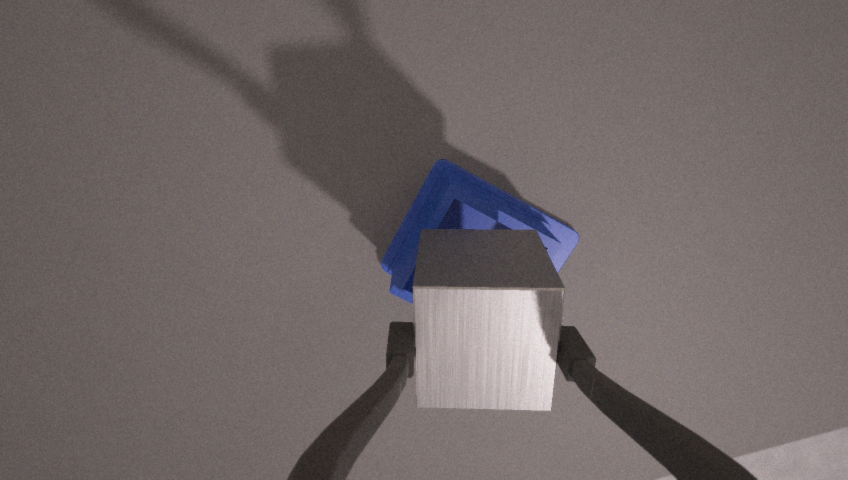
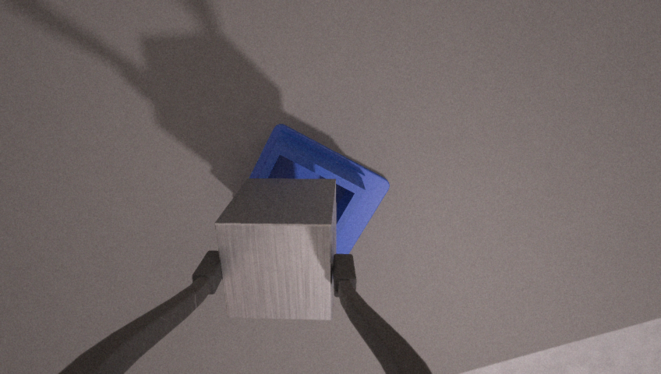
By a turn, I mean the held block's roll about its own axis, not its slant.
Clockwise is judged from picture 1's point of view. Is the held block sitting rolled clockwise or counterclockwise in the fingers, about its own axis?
Counterclockwise
